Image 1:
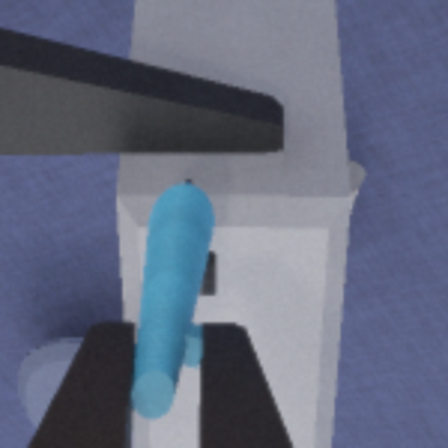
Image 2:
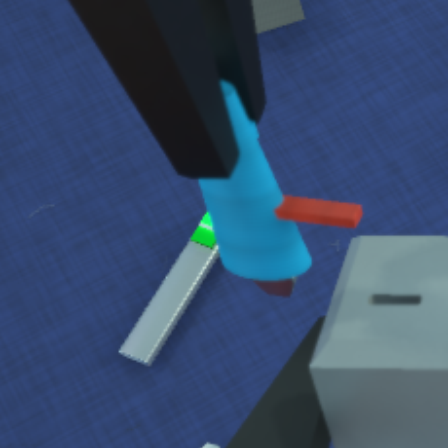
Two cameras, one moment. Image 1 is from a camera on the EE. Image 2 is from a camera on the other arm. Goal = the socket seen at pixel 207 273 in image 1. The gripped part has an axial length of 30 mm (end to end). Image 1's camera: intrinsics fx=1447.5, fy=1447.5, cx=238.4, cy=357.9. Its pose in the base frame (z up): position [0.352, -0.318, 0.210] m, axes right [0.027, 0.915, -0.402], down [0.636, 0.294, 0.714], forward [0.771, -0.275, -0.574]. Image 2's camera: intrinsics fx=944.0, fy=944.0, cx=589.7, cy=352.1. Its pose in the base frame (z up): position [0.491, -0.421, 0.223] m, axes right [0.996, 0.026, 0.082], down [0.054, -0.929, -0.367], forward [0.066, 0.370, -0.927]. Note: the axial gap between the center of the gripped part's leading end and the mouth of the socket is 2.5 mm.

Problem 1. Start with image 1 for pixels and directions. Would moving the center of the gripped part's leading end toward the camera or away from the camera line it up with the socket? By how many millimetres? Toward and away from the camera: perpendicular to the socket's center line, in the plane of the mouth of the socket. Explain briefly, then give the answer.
Image 1: leading end at (187, 190), socket at (207, 273)
Image 2: leading end at (279, 294), socket at (394, 299)
Let g be the gap along the axis, d the offset away from image 1's camera, and s the offset to the right in image 1
s ≈ -2.6 mm
In image 1 it looks -8.8 mm out along the axis: 0.67 g + 0.74 d + 0.01 s = -8.8
In image 2 it looks 3.4 mm out along the axis: 0.76 g - 0.22 d + 0.61 s = 3.4
Solving: g = 2.5 mm, d = -14.1 mm
Answer: Away, 14.1 mm
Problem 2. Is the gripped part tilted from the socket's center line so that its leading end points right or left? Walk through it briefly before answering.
Leading end at (187, 190)
30 mm back along its center line: (153, 394)
If it were straight, that would be at (177, 395)
The difference has a component of 24.3 px left
At about 10.9 px/mm, that's 24.3 / 10.9 = 2.2 mm
Its back end leans asin(2.2 / 30) = 4° that way, so its leading end points right
Answer: Right
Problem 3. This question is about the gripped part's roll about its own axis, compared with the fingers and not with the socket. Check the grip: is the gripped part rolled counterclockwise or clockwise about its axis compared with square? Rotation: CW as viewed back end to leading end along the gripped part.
Clockwise
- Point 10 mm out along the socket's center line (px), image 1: (205, 334)
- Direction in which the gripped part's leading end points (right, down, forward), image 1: [0.08, -0.71, 0.70]
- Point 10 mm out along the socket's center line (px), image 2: (382, 238)
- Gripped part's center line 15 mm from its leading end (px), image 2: (245, 203)
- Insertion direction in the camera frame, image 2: [0.01, 0.71, 0.70]
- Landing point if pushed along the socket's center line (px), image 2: (283, 308)
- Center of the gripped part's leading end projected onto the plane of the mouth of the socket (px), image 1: (187, 176)
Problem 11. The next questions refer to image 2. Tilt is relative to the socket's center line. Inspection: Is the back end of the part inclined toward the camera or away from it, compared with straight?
The back end is inclined 4° toward the camera.
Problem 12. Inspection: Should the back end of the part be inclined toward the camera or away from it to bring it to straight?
The back end should be inclined 4° away from the camera.
